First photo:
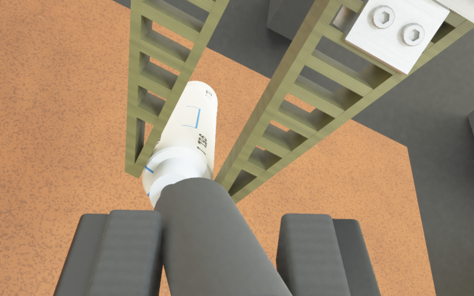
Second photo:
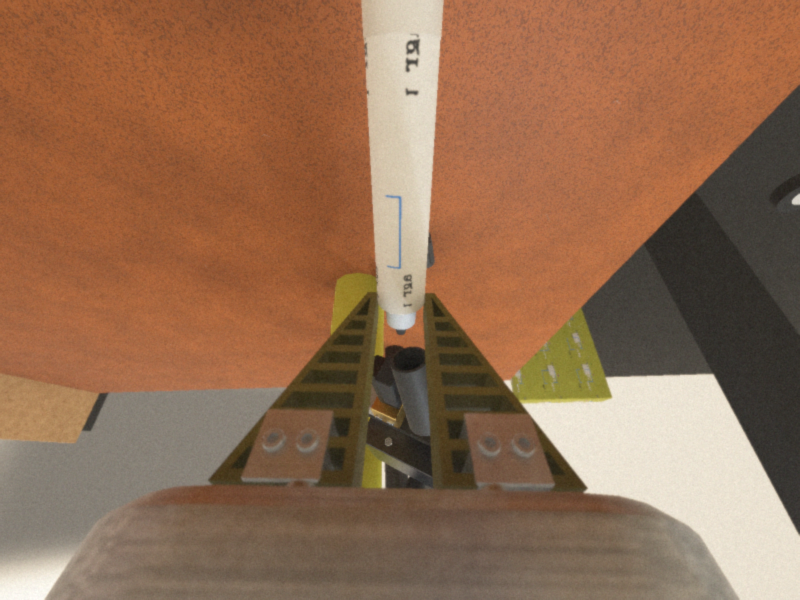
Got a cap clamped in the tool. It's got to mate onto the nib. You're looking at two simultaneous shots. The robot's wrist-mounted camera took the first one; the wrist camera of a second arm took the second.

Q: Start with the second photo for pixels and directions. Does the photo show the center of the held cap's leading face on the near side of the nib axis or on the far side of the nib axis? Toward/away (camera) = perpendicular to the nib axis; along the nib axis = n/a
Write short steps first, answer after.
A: The second photo: leading end at (409, 358), nib at (400, 332)
The first photo: leading end at (193, 214), nib at (171, 207)
Let g be the gap along the axis, d the offset away from the second photo's camera, and s the offset to the right in the second photo
s ≈ 4.0 mm
In the second photo it looks 12.3 mm out along the axis: 0.75 g - 0.66 d + 0.01 s = 12.3
In the first photo it looks 0.4 mm out along the axis: 0.44 g + 0.87 d + 0.2 s = 0.4
Solving: g = 11.0 mm, d = -6.0 mm
So: near side

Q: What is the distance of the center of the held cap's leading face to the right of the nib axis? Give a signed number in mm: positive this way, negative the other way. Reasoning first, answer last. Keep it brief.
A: Leading end at (409, 358), nib at (400, 332)
Gap along the axis ≈ 11.0 mm
Pushed straight on, it lands at (409, 341)
Its miss has a component of 8.8 px right
Scale that way ≈ 2.21 px/mm
Offset = 8.8 / 2.21 = 4.0 mm
So: +4.0

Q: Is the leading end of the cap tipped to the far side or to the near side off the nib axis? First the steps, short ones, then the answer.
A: Leading end at (409, 358)
30 mm back along its center line: (420, 403)
If it were straight, that would be at (407, 398)
The difference has a component of 5.1 px to the near side
At about 1.65 px/mm, that's 5.1 / 1.65 = 3.1 mm
Its tail end leans asin(3.1 / 30) = 6° that way, so its leading end points to the far side
So: far side

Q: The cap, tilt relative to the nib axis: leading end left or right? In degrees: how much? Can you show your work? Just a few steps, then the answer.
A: Leading end at (409, 358)
30 mm back along its center line: (420, 403)
If it were straight, that would be at (407, 398)
The difference has a component of 12.7 px right
At about 1.93 px/mm, that's 12.7 / 1.93 = 6.6 mm
Its tail end leans asin(6.6 / 30) = 13° that way, so its leading end points left
So: 13 degrees left
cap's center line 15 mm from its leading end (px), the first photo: (207, 248)
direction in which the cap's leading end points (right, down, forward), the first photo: [-0.27, -0.33, 0.90]
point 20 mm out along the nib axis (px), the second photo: (400, 362)
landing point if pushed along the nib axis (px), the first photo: (196, 194)
